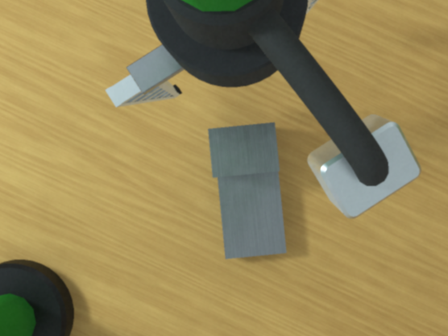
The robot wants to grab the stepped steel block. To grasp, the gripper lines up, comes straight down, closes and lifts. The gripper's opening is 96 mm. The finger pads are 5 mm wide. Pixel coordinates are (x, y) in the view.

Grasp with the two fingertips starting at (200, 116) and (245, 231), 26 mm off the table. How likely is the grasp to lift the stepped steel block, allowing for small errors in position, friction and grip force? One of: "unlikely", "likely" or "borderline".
unlikely
